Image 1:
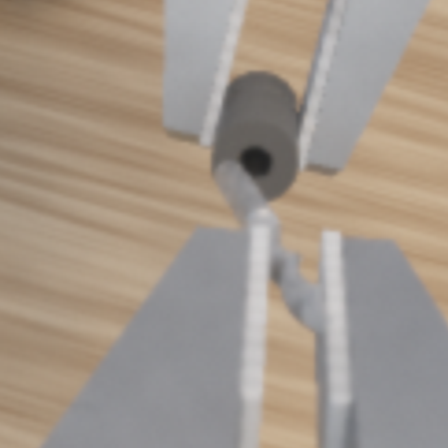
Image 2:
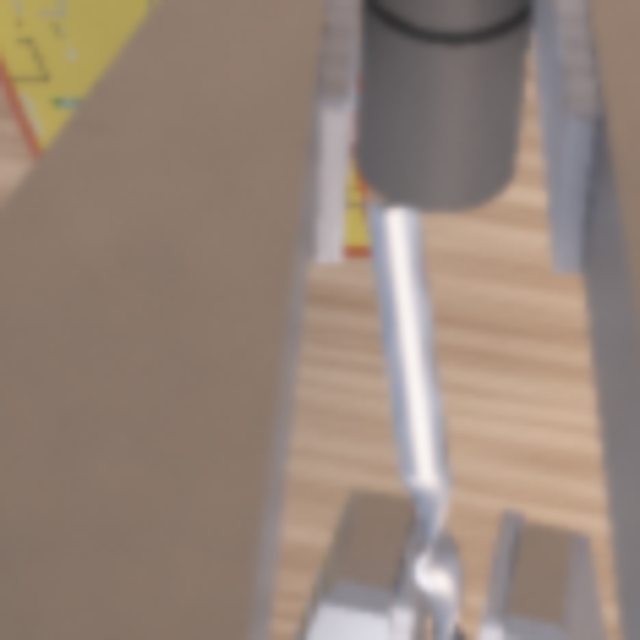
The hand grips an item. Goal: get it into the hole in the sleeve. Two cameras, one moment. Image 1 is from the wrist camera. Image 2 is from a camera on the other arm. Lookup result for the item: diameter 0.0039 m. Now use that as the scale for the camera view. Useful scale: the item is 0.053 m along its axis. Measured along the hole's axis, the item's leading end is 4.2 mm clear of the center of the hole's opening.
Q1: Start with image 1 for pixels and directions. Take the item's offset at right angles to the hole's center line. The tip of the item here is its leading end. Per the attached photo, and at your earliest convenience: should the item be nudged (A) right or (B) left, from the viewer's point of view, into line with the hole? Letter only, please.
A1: A
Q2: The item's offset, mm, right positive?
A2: -3 mm
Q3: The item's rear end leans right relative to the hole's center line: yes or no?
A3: yes
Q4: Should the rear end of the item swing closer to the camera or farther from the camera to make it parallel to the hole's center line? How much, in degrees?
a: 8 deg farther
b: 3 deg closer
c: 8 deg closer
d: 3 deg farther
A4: a
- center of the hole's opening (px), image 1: [254, 163]
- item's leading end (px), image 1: [229, 175]
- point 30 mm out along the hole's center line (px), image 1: [247, 262]
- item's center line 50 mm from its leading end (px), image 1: [313, 309]
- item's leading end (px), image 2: [390, 190]
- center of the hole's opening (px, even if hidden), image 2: [435, 155]
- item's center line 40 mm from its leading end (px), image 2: [444, 632]
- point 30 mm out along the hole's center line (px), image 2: [412, 451]
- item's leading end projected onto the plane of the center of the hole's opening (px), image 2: [393, 145]
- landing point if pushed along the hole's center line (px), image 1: [230, 163]
